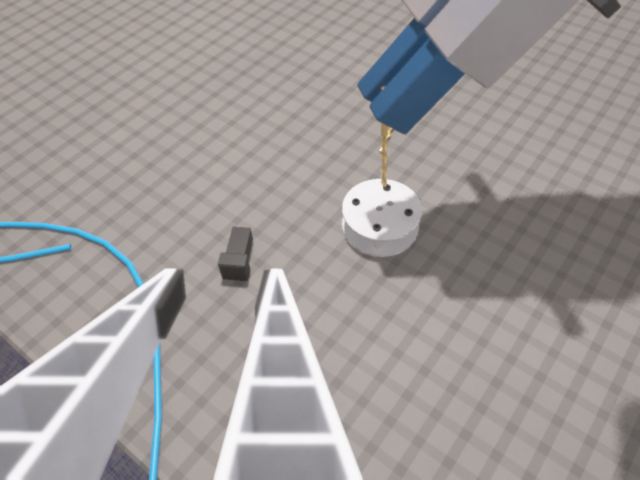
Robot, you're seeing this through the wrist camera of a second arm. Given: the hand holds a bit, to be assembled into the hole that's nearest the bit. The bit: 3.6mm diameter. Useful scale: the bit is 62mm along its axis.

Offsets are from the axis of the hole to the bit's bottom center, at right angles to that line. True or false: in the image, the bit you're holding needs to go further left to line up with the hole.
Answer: True
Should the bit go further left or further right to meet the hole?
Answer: left
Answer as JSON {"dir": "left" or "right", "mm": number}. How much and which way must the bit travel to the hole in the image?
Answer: {"dir": "left", "mm": 1.2}
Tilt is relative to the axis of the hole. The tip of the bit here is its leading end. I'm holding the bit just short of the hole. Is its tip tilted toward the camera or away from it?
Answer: Toward the camera.
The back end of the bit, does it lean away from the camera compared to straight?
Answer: Yes
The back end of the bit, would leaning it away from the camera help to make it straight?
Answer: No
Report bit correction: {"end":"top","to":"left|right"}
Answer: {"end":"top","to":"right"}
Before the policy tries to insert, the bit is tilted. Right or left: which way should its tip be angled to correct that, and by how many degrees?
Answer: Left, 4 degrees
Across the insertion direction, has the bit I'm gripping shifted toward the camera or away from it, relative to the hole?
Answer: It has shifted toward the camera.
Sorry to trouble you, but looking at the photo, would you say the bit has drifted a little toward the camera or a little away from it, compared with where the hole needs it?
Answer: toward
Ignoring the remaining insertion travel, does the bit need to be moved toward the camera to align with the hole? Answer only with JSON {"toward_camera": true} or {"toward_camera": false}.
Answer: {"toward_camera": false}
